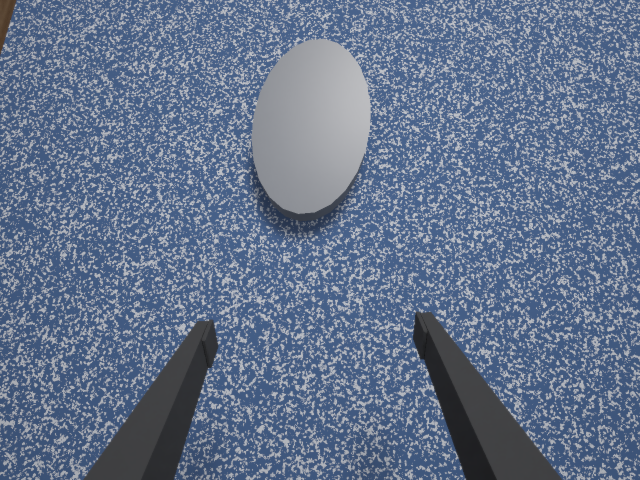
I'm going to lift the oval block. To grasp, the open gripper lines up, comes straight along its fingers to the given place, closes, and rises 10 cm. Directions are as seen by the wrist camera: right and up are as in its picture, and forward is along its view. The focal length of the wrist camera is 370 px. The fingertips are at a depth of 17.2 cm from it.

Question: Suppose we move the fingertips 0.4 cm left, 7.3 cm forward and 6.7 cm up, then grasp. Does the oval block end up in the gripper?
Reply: No.

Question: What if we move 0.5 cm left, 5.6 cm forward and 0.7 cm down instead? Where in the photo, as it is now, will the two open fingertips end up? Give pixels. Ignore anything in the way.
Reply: (233, 321) and (382, 316)

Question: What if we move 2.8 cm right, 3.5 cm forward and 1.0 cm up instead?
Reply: (283, 298) and (447, 291)

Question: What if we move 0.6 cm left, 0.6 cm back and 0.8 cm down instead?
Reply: (199, 352) and (404, 344)

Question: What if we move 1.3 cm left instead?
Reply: (188, 333) and (386, 325)

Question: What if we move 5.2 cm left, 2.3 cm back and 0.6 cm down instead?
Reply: (70, 361) and (299, 352)

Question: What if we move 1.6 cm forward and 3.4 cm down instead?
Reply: (225, 391) and (405, 384)

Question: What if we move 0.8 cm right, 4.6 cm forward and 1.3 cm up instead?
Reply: (251, 291) and (407, 285)

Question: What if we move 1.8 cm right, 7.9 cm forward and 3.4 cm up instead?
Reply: (275, 253) and (410, 248)
